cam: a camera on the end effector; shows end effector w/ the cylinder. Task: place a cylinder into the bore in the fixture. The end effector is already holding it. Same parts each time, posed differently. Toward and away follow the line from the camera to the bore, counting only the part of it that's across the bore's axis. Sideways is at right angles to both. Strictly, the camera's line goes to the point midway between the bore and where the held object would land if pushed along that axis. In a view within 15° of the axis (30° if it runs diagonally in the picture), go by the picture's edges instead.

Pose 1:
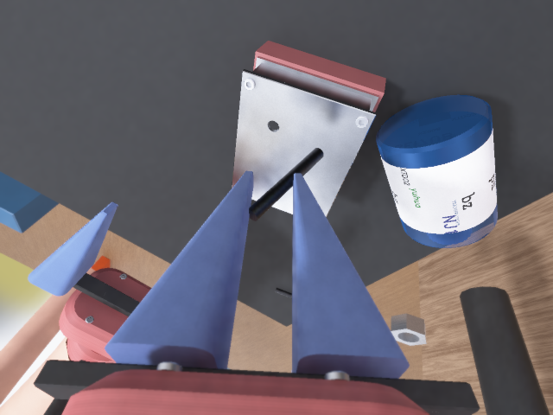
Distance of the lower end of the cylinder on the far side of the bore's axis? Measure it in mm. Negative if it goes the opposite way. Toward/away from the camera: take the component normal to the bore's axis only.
-12.9
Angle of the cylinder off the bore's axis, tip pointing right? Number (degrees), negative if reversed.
18
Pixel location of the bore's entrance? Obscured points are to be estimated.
(273, 126)

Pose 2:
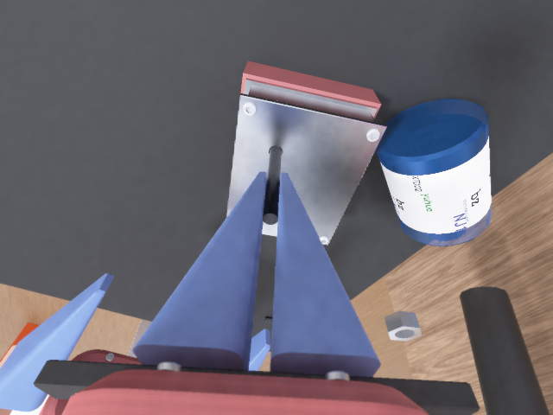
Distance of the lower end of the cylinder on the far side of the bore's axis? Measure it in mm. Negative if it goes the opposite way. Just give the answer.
0.0
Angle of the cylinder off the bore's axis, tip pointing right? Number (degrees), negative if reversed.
0
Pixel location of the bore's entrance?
(275, 151)

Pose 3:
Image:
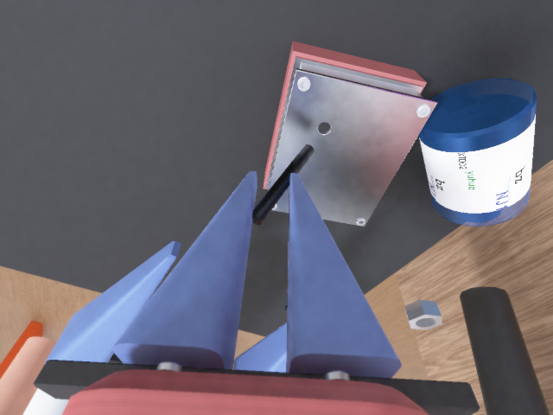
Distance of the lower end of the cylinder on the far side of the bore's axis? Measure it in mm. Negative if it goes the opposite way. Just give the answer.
2.8
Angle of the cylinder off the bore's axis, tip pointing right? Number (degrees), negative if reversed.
29
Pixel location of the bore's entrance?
(324, 128)

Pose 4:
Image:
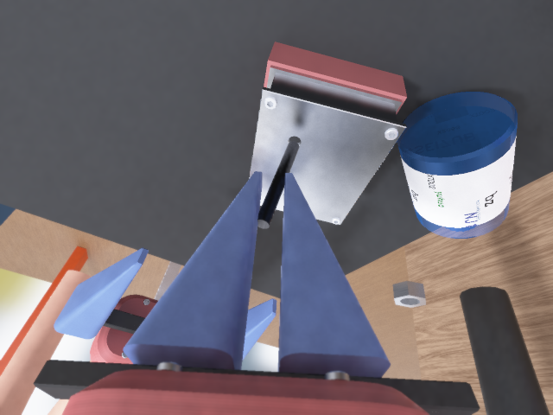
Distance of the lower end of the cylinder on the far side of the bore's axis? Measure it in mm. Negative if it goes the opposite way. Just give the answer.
-5.7
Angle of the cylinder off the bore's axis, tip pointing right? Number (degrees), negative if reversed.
8
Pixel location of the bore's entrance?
(294, 141)
